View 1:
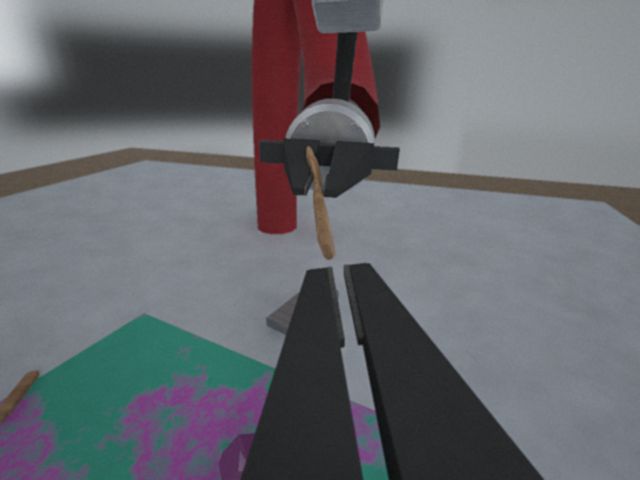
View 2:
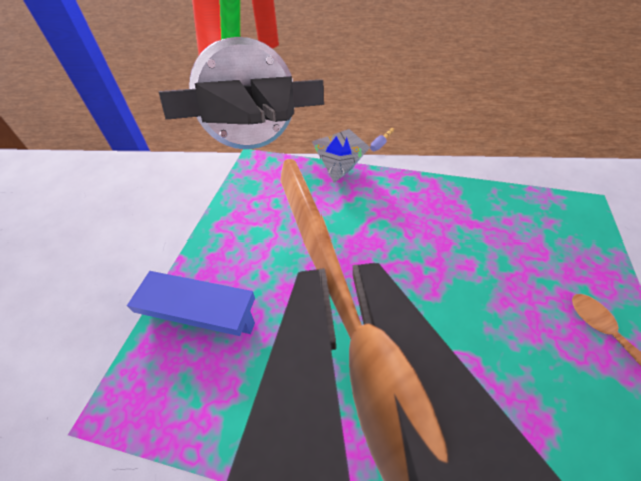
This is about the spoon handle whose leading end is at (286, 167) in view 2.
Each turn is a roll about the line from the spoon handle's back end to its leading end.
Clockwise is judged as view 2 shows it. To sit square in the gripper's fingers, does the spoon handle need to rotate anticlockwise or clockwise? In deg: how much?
Anticlockwise, 20 degrees

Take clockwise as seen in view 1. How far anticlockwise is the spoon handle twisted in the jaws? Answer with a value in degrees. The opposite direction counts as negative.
20

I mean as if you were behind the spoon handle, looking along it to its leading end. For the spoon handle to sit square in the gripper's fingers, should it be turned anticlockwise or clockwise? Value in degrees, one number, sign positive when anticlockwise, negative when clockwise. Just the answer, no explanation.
20

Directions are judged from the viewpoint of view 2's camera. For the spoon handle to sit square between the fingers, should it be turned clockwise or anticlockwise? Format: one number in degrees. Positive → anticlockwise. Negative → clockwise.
20
